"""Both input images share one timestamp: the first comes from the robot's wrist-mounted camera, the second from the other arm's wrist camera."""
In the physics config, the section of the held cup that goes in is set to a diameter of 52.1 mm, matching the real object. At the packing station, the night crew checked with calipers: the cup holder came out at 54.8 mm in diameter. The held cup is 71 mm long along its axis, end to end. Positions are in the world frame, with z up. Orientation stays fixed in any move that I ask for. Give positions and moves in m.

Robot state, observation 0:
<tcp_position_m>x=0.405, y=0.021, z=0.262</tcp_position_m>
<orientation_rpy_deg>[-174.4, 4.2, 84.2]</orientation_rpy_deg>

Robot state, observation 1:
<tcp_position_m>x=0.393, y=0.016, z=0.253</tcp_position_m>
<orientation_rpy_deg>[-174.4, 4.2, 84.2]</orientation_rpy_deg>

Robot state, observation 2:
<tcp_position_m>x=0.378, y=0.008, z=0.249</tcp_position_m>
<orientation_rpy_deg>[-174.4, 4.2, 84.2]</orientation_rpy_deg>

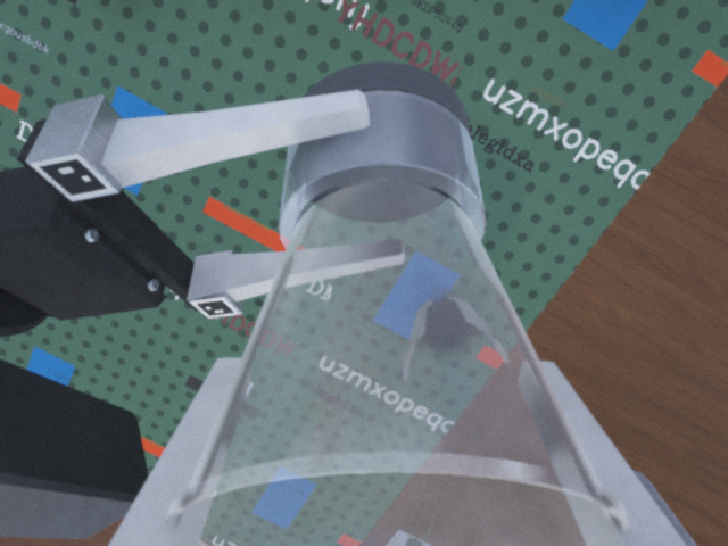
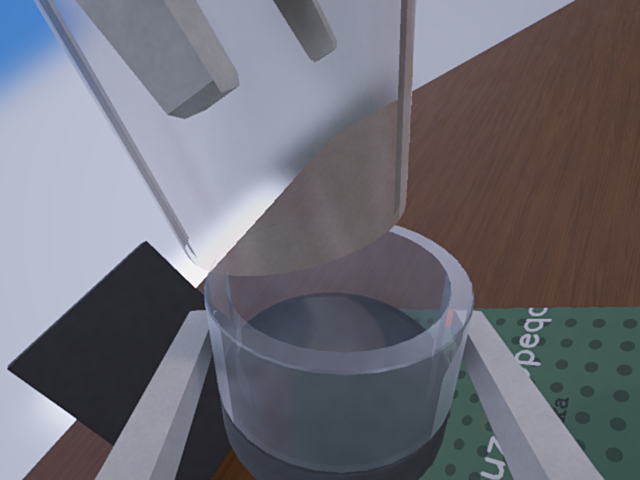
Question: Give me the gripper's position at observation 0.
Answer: x=0.405, y=0.021, z=0.262
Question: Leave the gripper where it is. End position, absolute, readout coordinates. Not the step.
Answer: x=0.378, y=0.008, z=0.249
